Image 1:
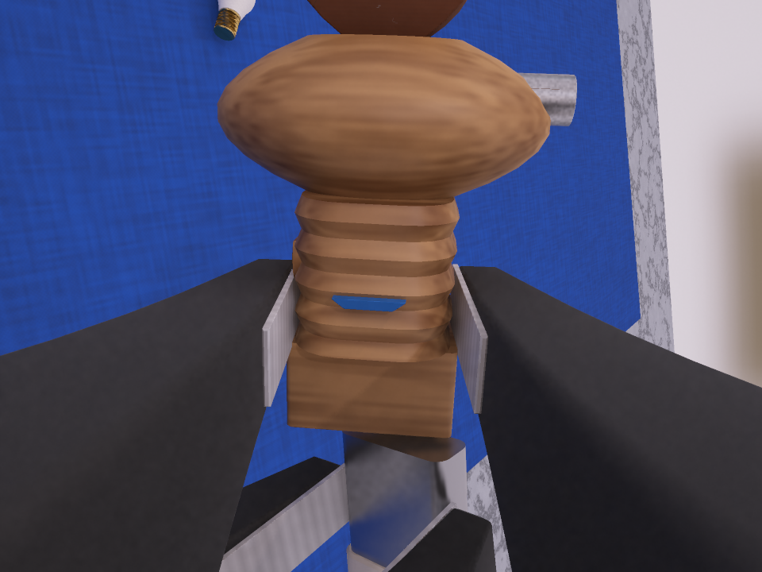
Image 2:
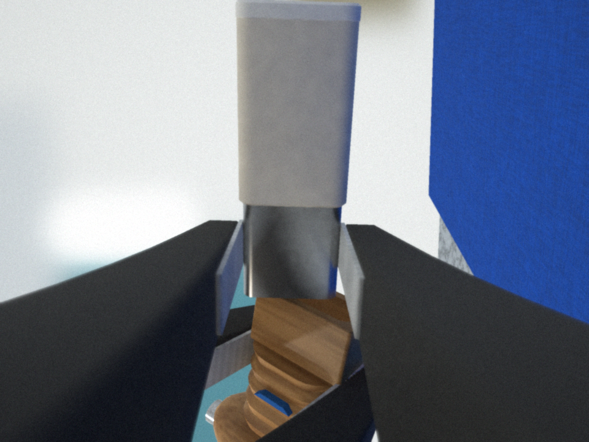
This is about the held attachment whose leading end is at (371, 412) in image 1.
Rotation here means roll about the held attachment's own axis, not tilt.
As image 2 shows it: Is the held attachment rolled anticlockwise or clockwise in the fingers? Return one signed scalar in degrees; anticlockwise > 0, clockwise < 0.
5
